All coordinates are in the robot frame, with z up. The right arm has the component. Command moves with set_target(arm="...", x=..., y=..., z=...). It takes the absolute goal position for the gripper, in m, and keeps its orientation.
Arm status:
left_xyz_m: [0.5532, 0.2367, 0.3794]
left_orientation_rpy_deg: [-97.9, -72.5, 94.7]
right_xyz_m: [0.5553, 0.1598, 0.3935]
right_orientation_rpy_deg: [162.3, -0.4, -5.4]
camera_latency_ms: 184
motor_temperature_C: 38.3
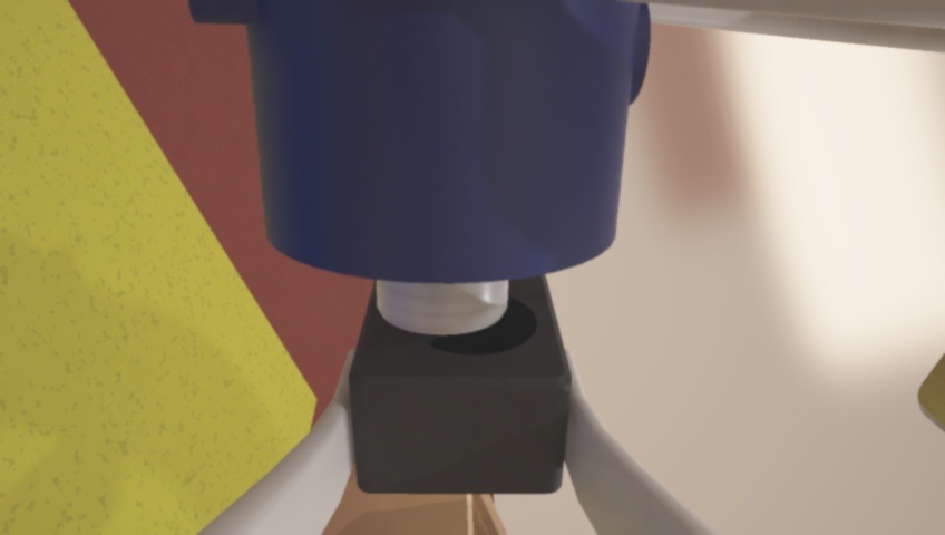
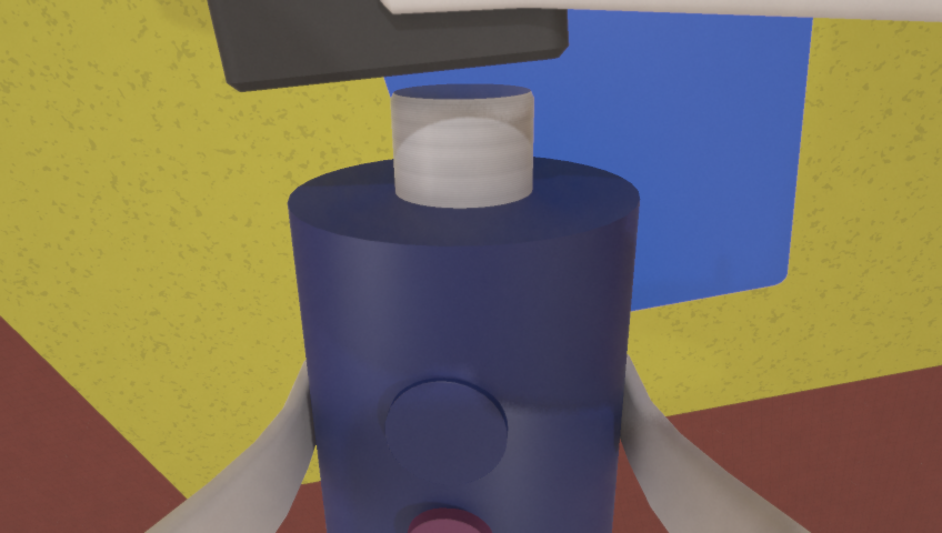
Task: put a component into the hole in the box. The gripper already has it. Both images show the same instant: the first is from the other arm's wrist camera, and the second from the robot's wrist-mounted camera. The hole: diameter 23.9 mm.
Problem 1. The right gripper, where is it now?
[0.5553, 0.1598, 0.3935]
